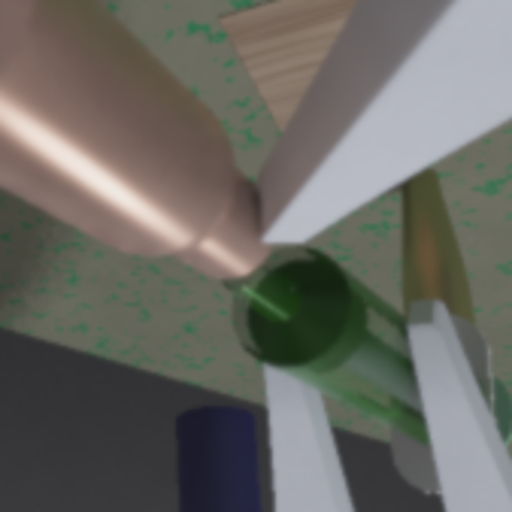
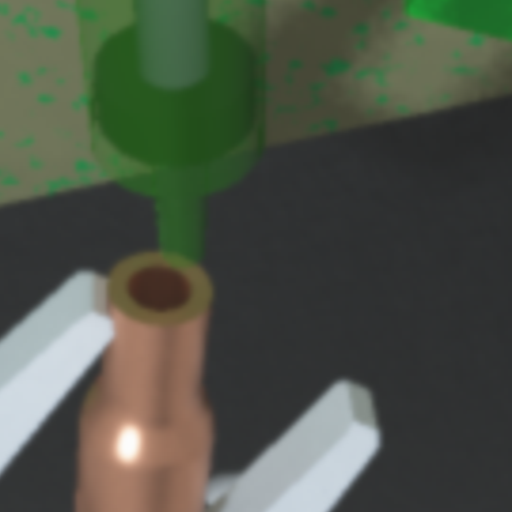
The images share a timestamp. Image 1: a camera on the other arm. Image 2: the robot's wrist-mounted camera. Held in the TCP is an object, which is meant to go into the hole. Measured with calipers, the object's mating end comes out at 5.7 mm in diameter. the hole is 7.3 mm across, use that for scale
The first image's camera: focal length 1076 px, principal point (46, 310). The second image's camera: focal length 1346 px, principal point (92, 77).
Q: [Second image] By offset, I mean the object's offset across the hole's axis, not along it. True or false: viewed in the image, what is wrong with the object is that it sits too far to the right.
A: True
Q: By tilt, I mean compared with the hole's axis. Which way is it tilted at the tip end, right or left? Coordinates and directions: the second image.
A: right
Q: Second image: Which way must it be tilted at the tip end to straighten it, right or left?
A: left
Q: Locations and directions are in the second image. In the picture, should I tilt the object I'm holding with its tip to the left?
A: Yes
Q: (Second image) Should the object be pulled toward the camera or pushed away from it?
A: pushed
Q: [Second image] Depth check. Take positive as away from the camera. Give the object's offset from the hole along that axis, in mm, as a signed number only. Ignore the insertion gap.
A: -2.9
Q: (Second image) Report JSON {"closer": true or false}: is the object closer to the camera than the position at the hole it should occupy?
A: {"closer": true}
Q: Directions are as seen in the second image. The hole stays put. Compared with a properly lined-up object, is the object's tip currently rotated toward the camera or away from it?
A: The tip is rotated 5.5° away from the camera.
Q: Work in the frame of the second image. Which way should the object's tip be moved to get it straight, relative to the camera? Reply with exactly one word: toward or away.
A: toward
